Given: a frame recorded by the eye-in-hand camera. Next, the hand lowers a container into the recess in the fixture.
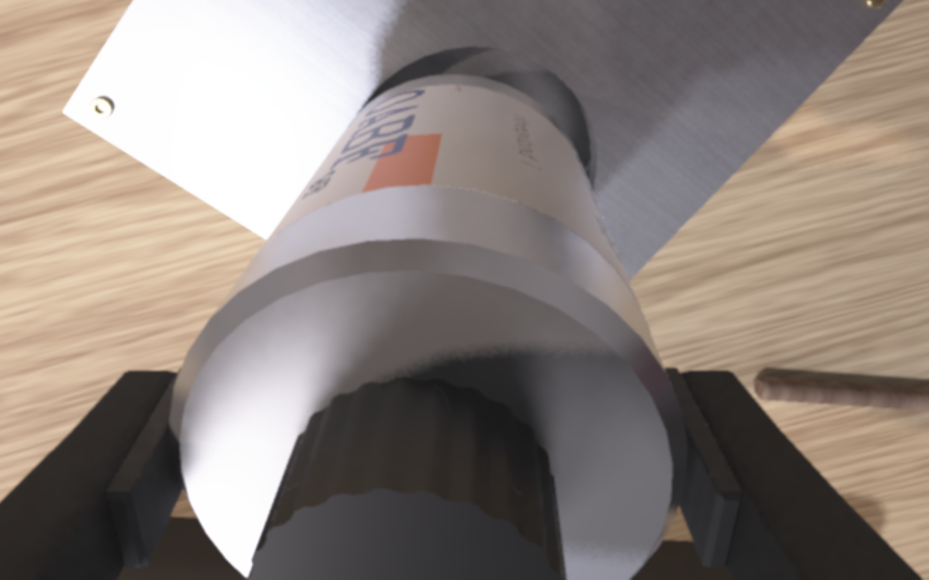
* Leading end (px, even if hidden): [454, 198]
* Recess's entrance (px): [471, 174]
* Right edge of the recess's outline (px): [595, 141]
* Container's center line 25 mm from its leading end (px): [447, 259]
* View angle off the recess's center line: 22°
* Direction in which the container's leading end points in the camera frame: [0.06, -0.34, 0.94]
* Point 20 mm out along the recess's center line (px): [483, 213]
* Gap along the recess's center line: 7.4 mm
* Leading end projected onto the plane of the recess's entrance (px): [451, 184]
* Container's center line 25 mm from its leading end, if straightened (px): [468, 258]

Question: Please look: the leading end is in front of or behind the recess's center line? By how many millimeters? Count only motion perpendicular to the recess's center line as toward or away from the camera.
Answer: 1.1 mm behind

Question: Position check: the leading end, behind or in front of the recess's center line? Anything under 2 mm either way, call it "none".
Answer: none

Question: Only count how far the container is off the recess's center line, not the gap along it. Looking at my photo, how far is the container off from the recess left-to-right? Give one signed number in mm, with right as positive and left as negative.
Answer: -4.6 mm

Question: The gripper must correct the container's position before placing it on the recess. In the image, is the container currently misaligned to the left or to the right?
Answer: To the left

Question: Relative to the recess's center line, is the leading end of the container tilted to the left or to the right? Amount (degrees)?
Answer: 8° right

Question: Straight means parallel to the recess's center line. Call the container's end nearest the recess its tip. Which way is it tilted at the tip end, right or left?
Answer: right
